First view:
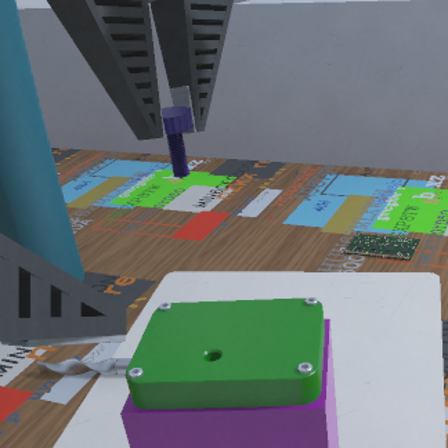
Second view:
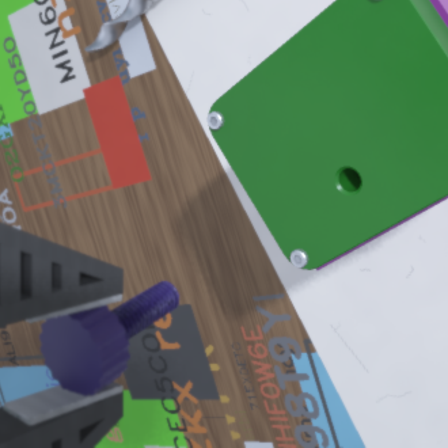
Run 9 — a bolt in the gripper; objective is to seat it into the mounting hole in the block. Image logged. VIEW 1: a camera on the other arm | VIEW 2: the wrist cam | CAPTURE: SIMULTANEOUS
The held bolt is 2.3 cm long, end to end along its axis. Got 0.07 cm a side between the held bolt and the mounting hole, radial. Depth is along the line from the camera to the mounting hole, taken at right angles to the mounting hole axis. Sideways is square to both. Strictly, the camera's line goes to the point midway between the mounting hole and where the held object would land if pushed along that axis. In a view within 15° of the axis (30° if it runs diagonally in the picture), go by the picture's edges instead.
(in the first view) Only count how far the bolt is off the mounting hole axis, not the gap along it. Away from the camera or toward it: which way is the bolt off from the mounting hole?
toward
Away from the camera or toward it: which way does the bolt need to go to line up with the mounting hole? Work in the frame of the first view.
away
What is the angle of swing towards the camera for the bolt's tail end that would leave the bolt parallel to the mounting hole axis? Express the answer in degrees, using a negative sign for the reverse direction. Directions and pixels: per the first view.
0
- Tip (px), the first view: [181, 175]
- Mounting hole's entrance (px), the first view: [212, 355]
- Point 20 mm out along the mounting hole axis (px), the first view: [205, 316]
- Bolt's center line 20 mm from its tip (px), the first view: [171, 121]
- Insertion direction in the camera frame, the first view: [0.07, 0.85, 0.51]
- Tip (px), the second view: [168, 295]
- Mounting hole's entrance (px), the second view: [348, 181]
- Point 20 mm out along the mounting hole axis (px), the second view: [316, 200]
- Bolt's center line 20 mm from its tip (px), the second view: [86, 345]
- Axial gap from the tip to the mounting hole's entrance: 81.9 mm
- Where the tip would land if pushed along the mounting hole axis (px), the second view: [352, 181]
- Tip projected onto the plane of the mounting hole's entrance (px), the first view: [214, 356]
